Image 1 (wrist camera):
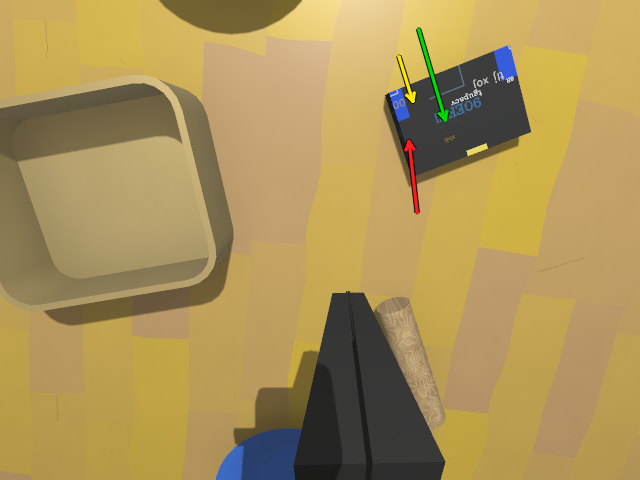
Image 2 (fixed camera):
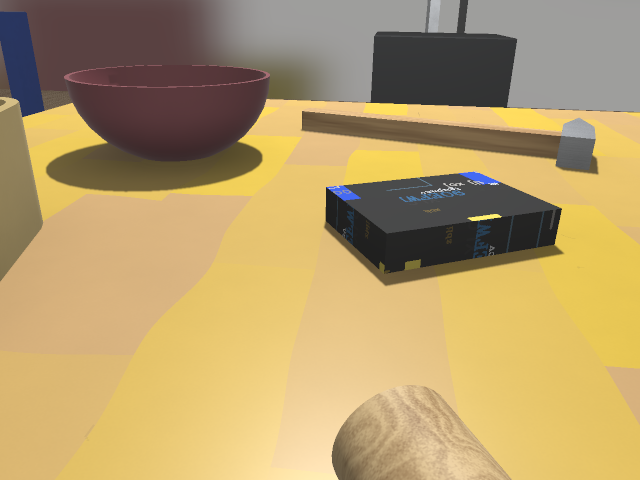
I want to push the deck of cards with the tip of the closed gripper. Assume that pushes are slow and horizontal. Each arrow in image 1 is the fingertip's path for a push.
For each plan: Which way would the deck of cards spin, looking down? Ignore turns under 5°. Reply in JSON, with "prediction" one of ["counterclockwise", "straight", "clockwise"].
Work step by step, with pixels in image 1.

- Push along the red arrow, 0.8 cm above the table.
Center of mass: (456, 113)
Path: (417, 212) to (409, 141)
Looking along the push, its line passes 3.9 cm left of the center of mass.
Pushing on the left turns it clockwise.
Answer: {"prediction": "clockwise"}
